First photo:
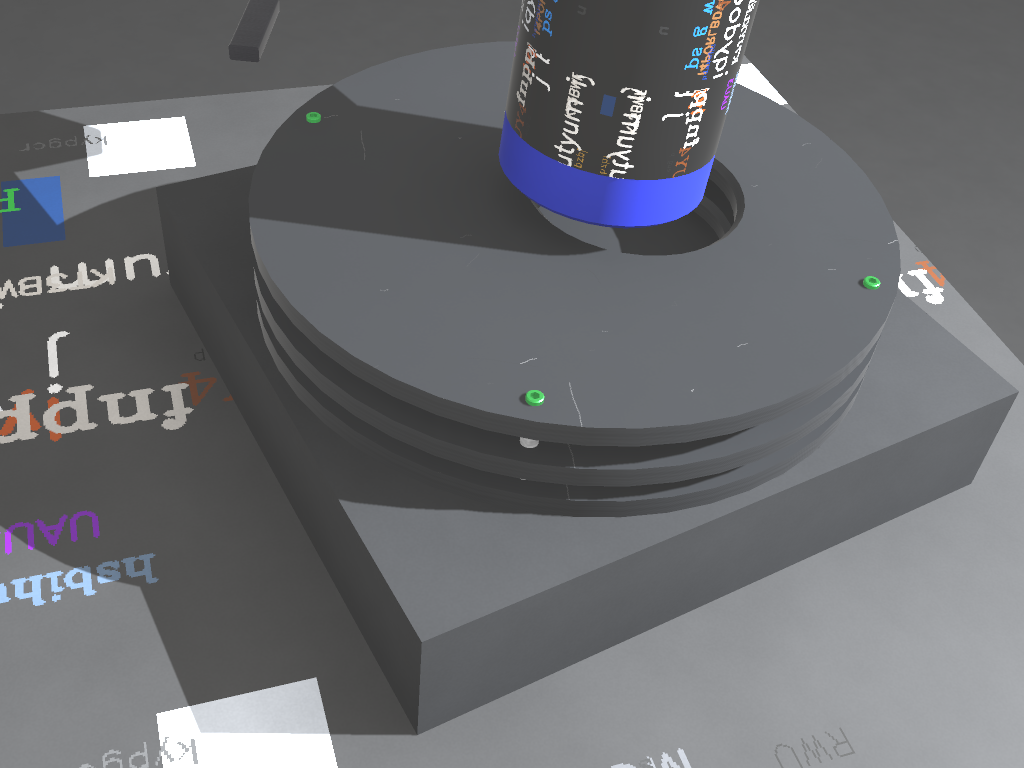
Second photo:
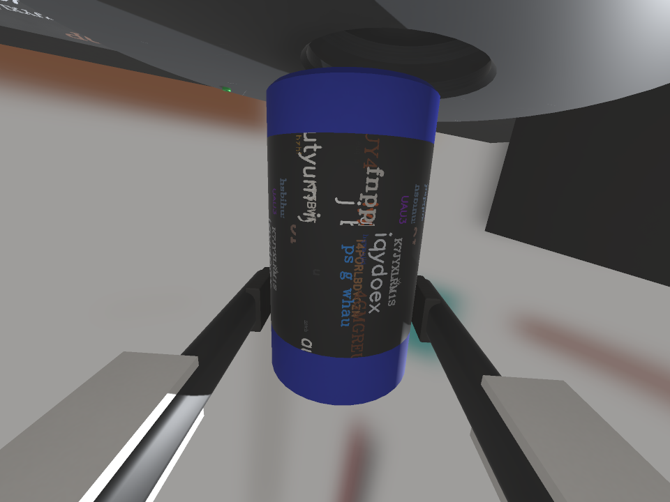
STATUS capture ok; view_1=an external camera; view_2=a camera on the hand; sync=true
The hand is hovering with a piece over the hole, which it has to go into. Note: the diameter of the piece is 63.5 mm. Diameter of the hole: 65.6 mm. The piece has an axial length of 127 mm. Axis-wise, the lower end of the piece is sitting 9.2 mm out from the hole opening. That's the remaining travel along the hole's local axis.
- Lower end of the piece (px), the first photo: [601, 173]
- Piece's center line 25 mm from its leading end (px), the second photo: [348, 164]

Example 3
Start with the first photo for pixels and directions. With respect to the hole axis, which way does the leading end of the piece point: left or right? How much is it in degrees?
3° left
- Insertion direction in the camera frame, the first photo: [-0.08, 0.72, 0.69]
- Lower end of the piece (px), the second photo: [352, 95]
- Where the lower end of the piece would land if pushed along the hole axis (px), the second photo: [355, 67]
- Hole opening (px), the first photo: [634, 187]
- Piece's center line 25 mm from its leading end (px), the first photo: [617, 99]
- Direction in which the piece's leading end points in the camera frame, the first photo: [-0.14, 0.75, 0.64]

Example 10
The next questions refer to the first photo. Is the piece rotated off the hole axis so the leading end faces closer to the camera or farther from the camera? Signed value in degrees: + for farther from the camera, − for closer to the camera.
-4

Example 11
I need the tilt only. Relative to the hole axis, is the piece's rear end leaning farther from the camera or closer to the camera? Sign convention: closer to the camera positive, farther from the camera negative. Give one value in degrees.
-4
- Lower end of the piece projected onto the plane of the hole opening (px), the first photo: [597, 198]
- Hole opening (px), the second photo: [393, 74]
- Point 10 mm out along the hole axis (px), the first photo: [639, 160]

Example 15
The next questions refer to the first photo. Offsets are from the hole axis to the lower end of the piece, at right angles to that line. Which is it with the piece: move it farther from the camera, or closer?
Move it farther from the camera, 9 mm.
